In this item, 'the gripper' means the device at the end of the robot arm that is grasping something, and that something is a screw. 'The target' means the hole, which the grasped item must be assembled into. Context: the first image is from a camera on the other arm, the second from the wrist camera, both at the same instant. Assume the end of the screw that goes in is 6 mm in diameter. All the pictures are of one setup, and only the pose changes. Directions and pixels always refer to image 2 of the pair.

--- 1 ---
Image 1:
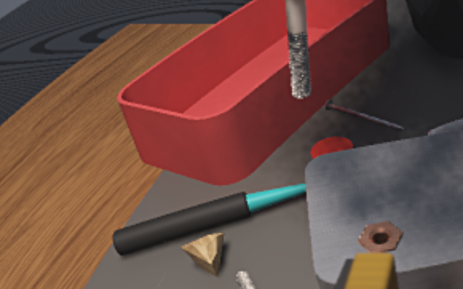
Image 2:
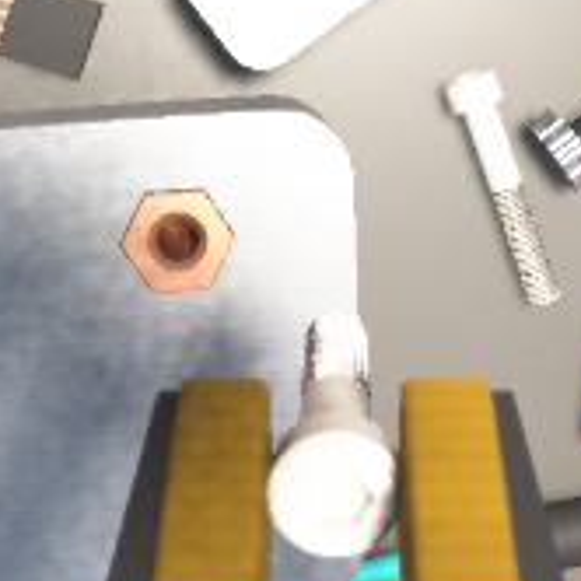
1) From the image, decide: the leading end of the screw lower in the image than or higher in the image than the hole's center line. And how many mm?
Higher, 2.8 mm
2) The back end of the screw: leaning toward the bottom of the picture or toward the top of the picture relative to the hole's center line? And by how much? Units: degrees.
0°
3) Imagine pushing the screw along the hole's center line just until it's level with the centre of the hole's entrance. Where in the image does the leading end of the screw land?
(294, 221)
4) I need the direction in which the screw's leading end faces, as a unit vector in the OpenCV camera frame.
[0.00, -0.29, 0.96]
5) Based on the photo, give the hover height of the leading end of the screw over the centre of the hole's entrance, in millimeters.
67.3 mm

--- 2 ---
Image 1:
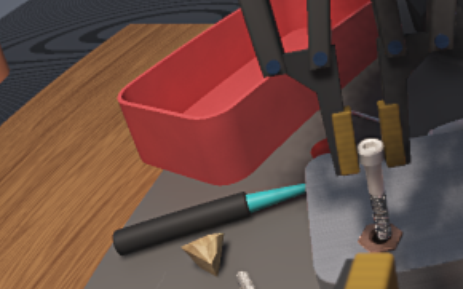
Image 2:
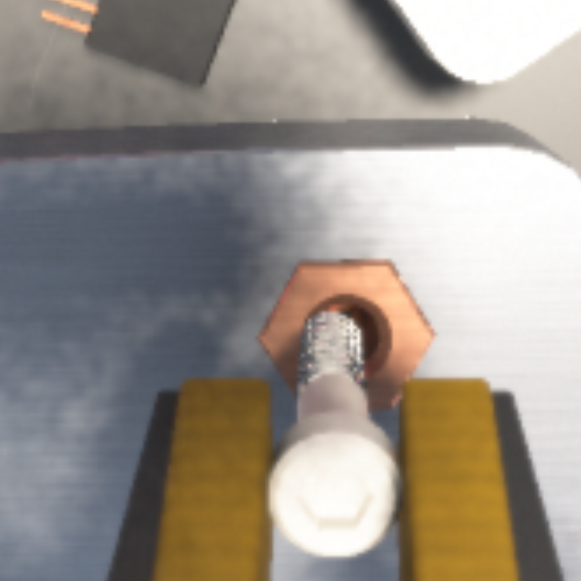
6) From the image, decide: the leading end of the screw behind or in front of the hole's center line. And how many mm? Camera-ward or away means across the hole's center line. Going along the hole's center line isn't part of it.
In front, 0.1 mm
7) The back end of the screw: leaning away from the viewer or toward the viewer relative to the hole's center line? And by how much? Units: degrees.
0°
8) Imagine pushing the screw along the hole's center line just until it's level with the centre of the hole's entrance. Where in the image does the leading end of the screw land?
(330, 338)
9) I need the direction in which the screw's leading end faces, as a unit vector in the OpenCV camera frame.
[-0.01, -0.29, 0.96]
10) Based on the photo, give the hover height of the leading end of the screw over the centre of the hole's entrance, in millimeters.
0.4 mm

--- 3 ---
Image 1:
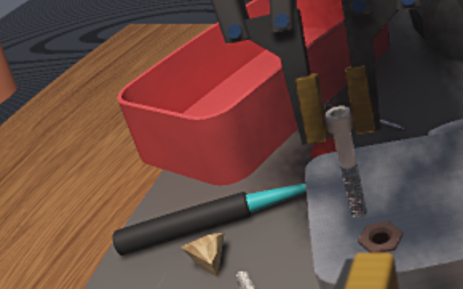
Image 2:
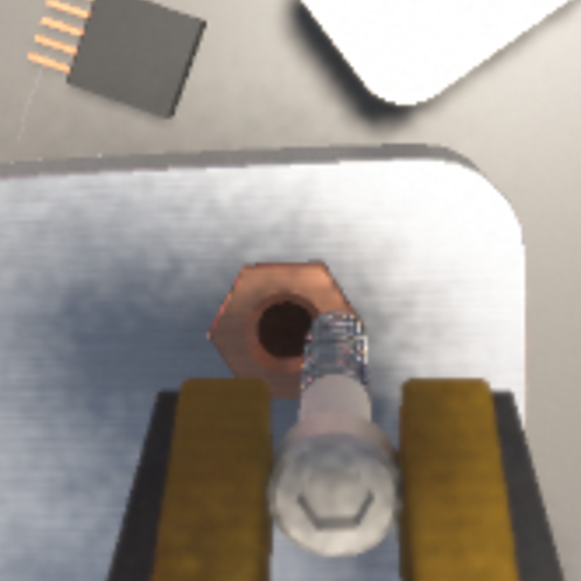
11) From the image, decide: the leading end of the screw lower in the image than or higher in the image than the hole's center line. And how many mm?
Higher, 2.6 mm
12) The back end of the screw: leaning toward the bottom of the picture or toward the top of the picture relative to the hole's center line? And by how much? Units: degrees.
Down, 3°
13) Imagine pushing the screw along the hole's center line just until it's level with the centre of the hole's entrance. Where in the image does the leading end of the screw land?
(340, 310)
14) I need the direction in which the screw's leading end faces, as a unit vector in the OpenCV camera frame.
[0.00, -0.29, 0.96]
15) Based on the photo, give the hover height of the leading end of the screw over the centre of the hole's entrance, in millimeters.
15.5 mm

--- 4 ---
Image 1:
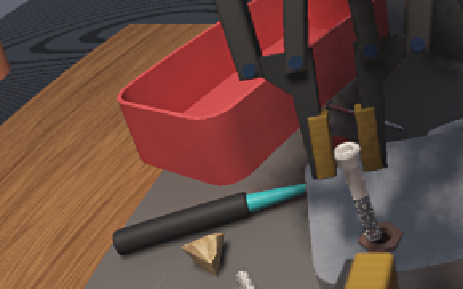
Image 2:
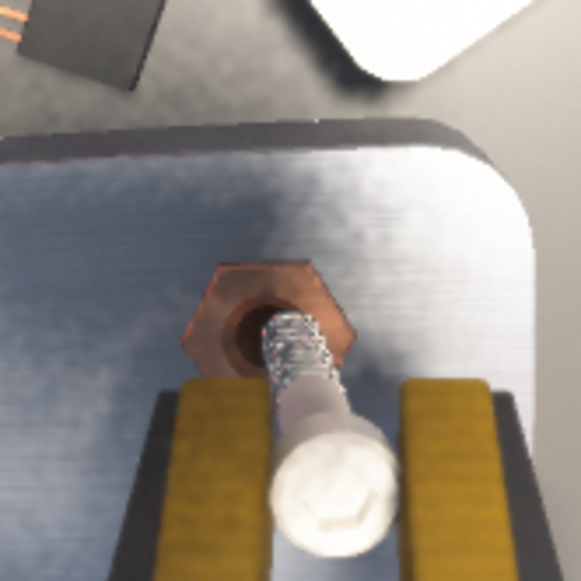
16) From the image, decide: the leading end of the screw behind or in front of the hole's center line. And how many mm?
In front, 0.8 mm
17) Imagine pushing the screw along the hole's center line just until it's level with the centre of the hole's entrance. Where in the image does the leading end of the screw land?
(291, 336)
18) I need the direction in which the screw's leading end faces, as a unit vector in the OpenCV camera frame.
[-0.11, -0.29, 0.95]
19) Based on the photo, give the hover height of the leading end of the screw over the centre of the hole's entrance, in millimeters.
0.8 mm

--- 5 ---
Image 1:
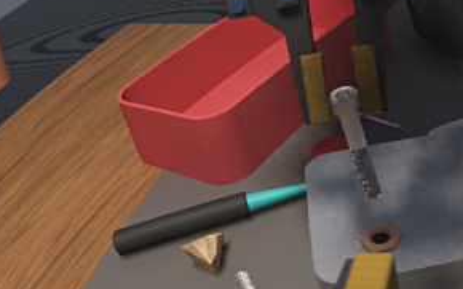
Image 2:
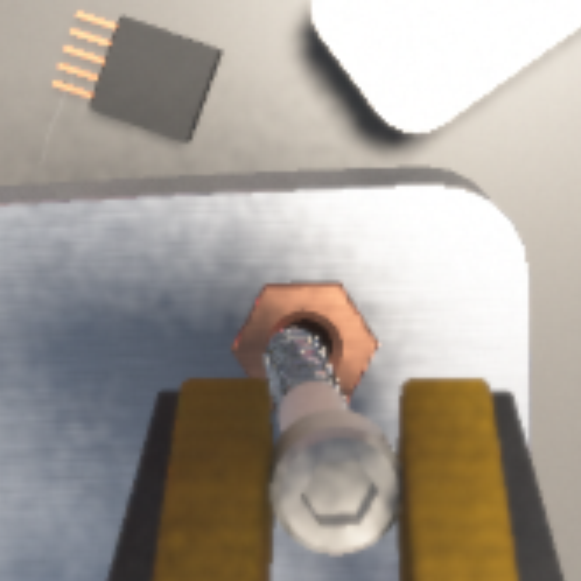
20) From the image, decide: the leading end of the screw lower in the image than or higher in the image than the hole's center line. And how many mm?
Higher, 4.6 mm
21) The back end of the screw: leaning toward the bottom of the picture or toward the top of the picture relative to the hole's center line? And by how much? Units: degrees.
Down, 1°
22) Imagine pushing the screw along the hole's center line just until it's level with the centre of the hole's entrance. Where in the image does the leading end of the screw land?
(304, 310)
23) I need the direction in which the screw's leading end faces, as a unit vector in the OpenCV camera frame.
[-0.11, -0.24, 0.97]
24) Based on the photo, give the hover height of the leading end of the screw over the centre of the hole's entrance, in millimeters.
24.6 mm
